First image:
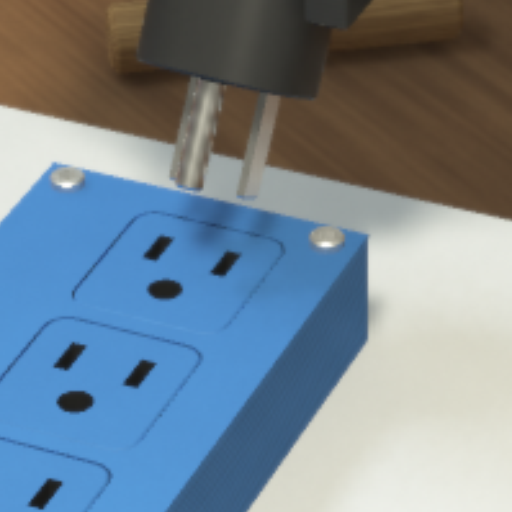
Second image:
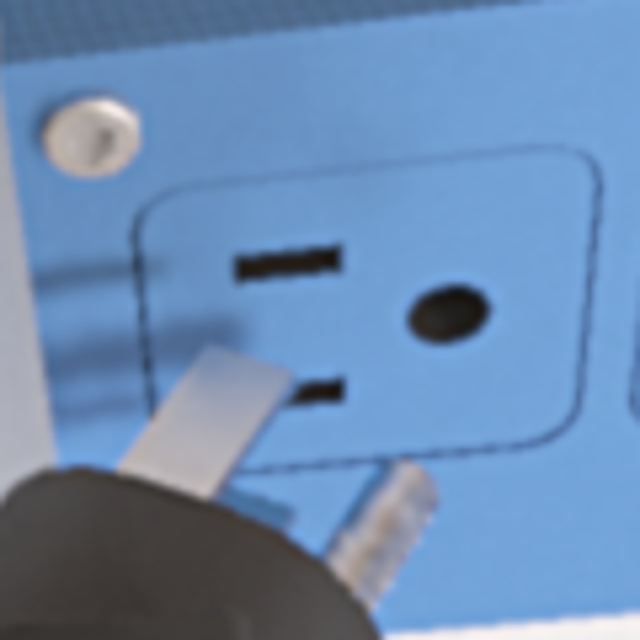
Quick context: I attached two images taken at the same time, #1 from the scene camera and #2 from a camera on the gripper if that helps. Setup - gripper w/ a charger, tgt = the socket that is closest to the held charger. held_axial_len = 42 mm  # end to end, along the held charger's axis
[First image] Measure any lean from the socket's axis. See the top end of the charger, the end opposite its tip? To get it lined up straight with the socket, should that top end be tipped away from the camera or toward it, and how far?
Toward the camera, 28 degrees.

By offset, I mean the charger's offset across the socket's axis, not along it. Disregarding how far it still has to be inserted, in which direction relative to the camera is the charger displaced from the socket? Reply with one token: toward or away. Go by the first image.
away

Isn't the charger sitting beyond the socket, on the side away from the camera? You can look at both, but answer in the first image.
Yes

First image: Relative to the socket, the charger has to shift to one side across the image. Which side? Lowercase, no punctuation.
left

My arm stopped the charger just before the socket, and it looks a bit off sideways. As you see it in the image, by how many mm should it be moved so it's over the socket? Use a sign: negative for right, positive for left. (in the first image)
+4.2 mm

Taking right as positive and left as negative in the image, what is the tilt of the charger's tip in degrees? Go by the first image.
-14°
